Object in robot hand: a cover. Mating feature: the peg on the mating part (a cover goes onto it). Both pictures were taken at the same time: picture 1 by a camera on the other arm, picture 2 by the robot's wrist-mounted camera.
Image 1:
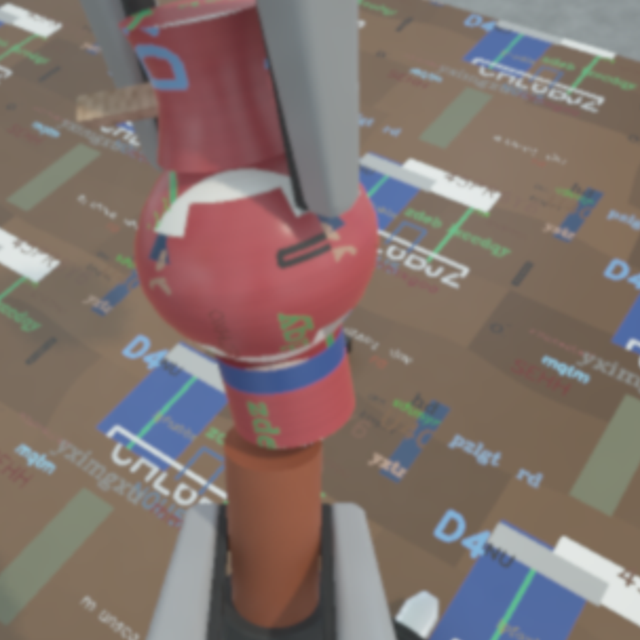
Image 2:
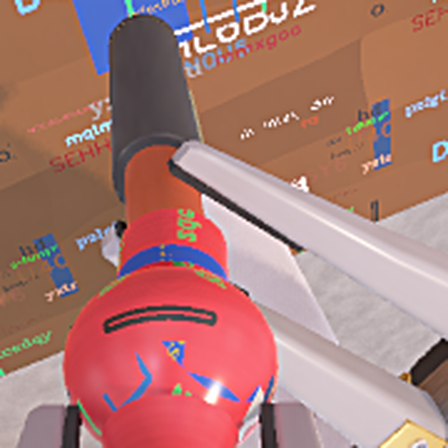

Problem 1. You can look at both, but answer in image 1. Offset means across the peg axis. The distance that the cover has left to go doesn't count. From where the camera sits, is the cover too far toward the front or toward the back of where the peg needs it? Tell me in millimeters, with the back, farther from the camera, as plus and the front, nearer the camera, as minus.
+3 mm
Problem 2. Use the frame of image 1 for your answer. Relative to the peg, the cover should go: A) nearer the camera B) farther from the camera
A
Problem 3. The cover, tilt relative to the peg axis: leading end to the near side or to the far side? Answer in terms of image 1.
Far side
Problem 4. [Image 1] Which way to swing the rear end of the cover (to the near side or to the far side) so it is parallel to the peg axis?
Far side
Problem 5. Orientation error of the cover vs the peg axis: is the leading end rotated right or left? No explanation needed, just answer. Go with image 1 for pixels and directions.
Right
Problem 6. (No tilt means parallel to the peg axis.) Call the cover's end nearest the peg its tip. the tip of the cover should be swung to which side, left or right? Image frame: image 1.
left
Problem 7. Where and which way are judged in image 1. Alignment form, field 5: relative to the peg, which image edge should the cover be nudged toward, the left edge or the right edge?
Left edge
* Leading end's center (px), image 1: (294, 410)
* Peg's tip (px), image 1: (272, 441)
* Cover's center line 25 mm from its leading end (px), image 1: (264, 278)
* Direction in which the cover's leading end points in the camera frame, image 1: [0.18, 0.81, 0.55]
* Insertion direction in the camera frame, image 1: [0.00, 0.85, 0.53]
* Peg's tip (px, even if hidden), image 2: (170, 258)
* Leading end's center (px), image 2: (173, 250)
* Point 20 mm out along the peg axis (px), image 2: (178, 315)
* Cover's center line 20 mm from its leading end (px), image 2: (171, 323)
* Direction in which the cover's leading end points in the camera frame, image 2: [-0.01, -0.64, 0.77]
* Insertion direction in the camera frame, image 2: [-0.09, -0.51, 0.86]
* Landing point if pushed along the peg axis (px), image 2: (171, 238)
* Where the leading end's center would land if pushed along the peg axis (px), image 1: (294, 432)
